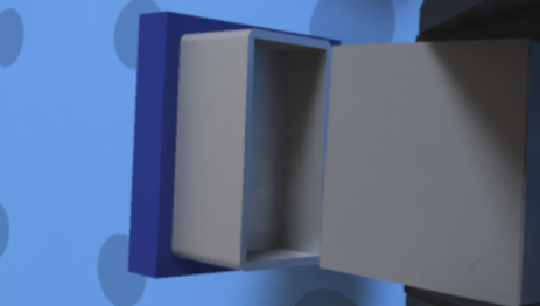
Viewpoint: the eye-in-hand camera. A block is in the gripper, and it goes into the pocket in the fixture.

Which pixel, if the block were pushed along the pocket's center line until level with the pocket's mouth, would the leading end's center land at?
[274, 152]

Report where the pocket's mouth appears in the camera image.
[288, 150]

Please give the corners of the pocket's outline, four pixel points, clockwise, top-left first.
[254, 37], [326, 49], [319, 255], [246, 262]

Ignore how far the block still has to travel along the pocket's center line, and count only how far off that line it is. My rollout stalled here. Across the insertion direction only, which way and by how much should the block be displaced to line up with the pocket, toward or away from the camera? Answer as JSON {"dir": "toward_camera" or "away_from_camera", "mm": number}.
{"dir": "away_from_camera", "mm": 3.0}

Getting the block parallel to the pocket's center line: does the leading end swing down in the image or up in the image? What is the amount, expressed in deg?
Down, 1°

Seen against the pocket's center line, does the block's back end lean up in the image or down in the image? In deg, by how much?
Down, 1°

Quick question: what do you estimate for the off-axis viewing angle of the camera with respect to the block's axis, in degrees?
59°

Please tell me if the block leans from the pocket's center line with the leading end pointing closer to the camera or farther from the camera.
Closer

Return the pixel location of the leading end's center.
[353, 157]

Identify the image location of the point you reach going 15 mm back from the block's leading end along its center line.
[482, 168]

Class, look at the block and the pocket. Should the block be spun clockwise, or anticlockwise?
anticlockwise
